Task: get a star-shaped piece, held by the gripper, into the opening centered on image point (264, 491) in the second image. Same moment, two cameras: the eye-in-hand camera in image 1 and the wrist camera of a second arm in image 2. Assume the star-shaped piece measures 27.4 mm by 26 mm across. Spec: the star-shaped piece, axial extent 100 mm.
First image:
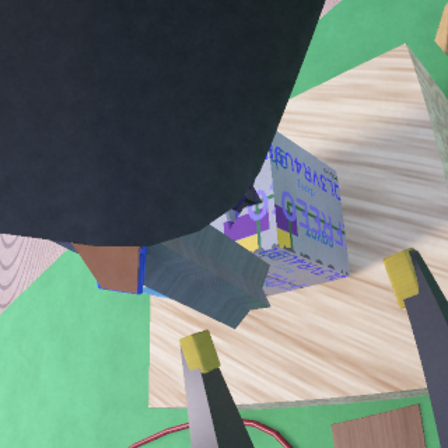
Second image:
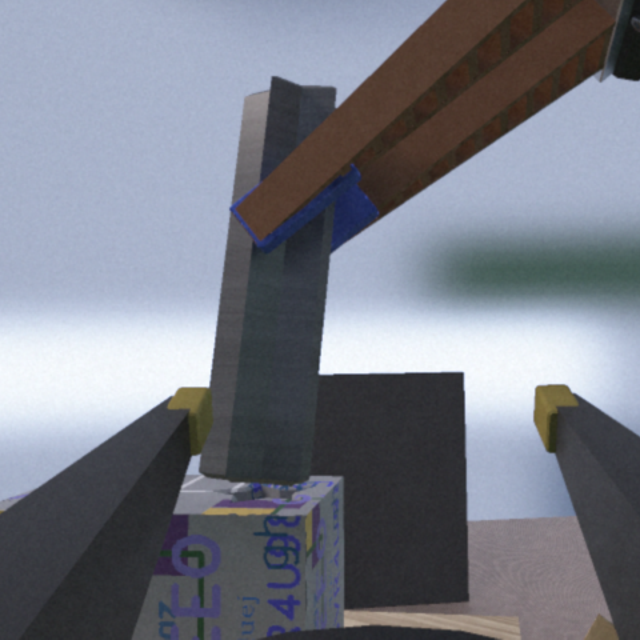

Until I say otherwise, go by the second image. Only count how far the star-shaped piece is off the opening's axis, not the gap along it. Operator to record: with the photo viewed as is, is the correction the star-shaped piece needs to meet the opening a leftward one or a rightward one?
Rightward
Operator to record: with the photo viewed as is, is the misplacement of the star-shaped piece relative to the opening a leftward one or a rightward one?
Leftward
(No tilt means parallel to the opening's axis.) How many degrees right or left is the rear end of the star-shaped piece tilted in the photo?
6° right.
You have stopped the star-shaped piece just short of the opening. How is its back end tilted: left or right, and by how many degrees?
Right, 6°
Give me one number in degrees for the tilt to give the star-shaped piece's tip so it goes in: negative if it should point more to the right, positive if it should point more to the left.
-6°
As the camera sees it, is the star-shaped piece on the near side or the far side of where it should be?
the near side
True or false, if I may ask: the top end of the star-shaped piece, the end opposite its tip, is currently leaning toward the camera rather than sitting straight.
False
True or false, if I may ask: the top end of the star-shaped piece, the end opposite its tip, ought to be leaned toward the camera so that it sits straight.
True
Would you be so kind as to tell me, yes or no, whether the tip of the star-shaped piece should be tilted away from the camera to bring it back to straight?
Yes
